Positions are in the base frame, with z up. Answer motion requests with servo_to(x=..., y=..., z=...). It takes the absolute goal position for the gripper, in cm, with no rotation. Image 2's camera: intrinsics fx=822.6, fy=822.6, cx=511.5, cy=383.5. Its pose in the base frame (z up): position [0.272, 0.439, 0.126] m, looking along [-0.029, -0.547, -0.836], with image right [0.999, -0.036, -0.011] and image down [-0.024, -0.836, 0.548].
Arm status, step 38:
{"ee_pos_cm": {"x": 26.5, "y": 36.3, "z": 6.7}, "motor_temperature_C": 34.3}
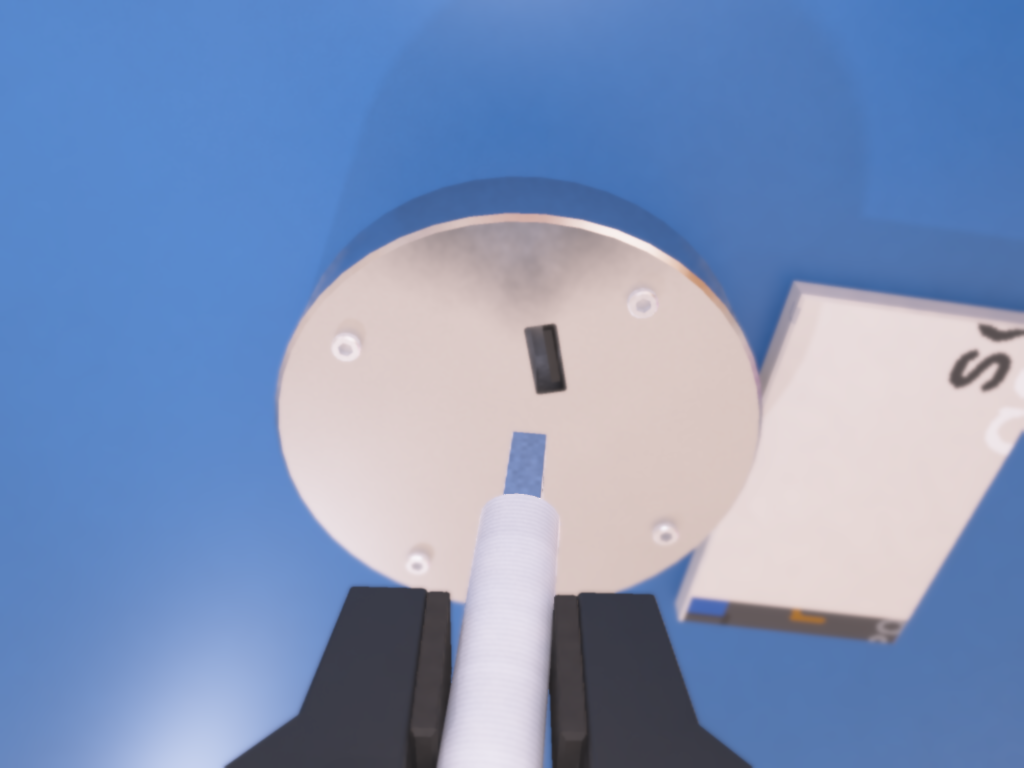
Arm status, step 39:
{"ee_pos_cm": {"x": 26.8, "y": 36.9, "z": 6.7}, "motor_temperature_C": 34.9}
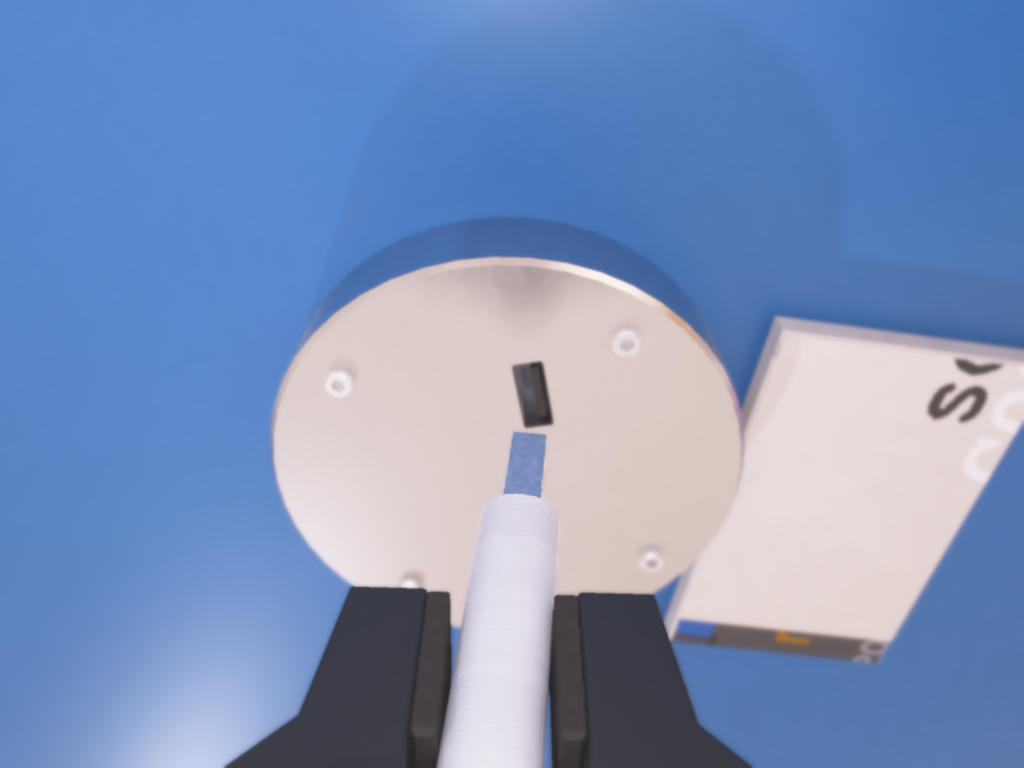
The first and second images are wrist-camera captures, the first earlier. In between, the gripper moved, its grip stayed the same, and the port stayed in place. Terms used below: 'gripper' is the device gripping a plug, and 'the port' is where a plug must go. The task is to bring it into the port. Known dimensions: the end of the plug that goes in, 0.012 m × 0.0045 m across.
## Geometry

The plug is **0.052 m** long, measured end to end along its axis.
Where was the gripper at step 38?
{"x": 26.5, "y": 36.3, "z": 6.7}

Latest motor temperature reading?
34.9 C
